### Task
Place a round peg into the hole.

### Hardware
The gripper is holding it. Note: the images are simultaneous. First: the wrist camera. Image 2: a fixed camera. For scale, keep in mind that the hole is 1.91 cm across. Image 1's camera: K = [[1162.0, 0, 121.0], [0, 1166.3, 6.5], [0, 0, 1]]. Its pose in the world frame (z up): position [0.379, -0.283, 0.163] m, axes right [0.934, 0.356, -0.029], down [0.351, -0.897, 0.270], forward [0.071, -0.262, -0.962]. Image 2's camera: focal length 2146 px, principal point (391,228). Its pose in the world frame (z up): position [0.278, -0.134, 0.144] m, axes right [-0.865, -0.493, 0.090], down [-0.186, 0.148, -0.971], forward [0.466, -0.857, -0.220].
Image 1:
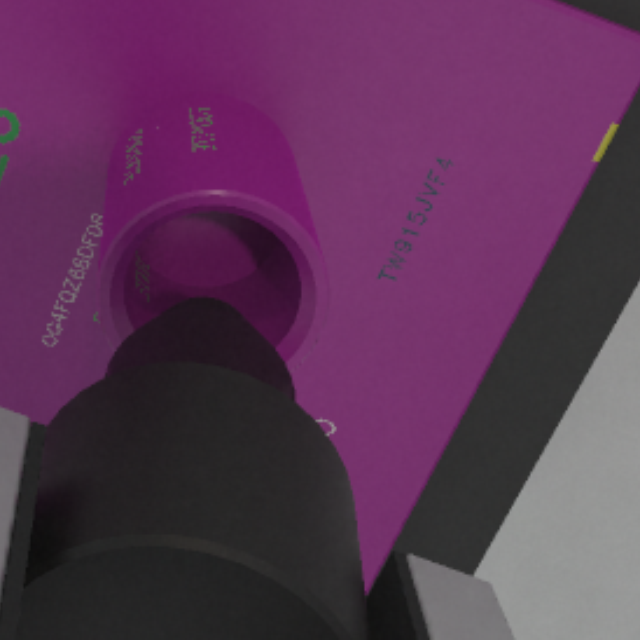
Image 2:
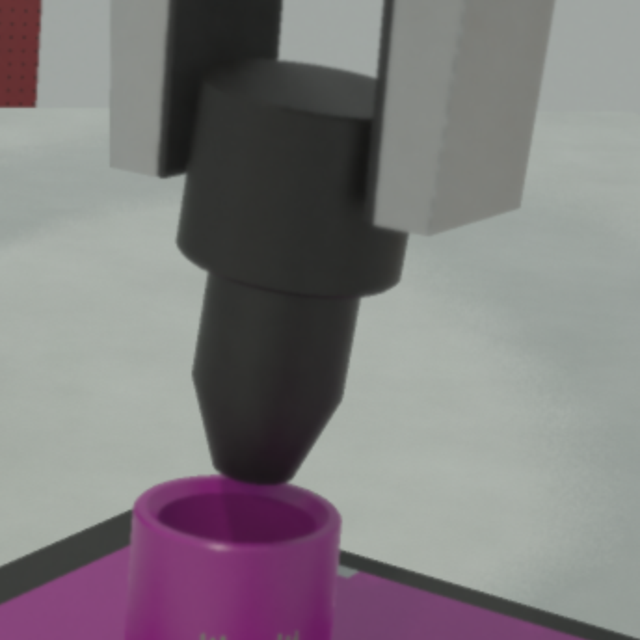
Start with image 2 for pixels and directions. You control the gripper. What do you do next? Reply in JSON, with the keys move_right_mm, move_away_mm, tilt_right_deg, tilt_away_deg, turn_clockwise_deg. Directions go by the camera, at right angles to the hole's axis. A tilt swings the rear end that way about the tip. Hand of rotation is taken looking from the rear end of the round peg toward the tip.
{"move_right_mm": -1.4, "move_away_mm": -1.9, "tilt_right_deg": -5, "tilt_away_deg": 3, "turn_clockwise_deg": 0}
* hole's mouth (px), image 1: (212,299)
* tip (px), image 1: (204,341)
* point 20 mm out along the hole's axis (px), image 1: (223,414)
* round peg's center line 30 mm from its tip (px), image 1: (185,538)
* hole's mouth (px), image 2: (238,509)
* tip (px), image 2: (253,468)
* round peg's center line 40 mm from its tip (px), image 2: (307,148)
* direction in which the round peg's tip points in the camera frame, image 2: [-0.17, 0.95, 0.27]
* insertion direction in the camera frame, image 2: [-0.09, 0.97, 0.22]
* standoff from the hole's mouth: 5 mm
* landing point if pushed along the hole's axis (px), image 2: (250,504)
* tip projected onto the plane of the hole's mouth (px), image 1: (202,317)
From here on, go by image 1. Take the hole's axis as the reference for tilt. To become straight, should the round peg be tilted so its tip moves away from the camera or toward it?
It should be tilted so its tip moves toward the camera.
